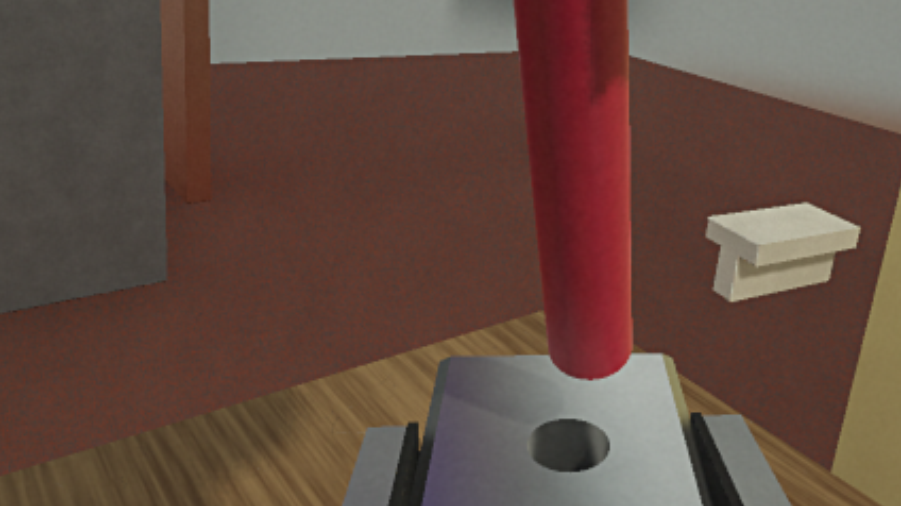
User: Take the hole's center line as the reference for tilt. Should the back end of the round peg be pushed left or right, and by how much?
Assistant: Right, 2°
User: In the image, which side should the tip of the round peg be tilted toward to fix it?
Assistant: Left
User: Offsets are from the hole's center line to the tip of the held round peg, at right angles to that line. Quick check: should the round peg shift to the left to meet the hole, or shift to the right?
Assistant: It should shift to the left.
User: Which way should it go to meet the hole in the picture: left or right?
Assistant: Left
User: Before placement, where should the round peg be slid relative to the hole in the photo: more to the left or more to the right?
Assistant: It should be slid more to the left.
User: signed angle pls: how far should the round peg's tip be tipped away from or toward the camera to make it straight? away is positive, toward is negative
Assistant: -19°
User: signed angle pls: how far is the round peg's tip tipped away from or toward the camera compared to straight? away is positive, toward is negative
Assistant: +19°
